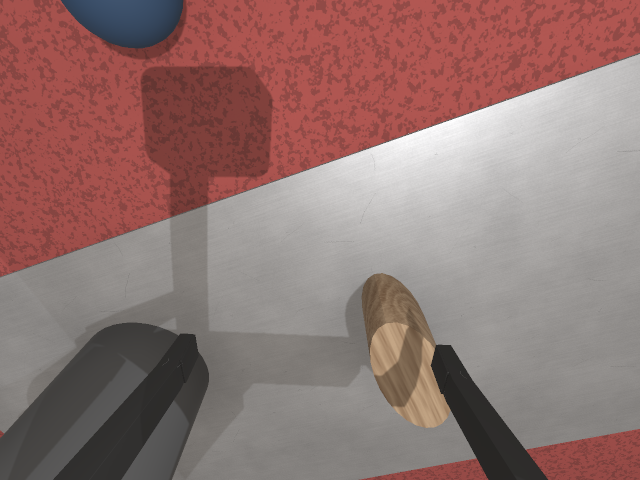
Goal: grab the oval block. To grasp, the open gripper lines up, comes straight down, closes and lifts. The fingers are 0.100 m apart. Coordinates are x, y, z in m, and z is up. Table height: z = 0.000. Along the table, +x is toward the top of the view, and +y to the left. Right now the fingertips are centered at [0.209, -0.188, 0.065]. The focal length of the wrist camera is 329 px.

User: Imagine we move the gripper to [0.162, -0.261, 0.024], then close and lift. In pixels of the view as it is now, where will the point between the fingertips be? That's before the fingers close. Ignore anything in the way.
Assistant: [442, 360]

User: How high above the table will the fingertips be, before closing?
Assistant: 0.024 m

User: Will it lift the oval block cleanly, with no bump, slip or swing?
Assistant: Yes.
